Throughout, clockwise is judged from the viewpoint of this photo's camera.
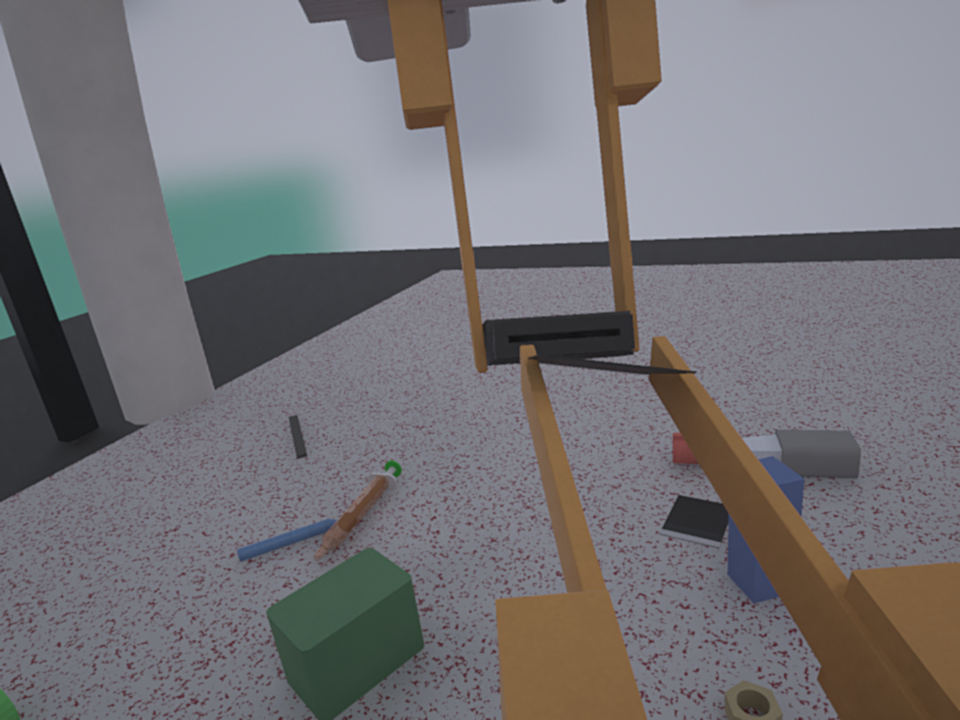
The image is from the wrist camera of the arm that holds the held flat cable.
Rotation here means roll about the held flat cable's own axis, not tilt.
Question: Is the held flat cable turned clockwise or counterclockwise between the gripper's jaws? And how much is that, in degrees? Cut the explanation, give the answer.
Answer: clockwise, 10°
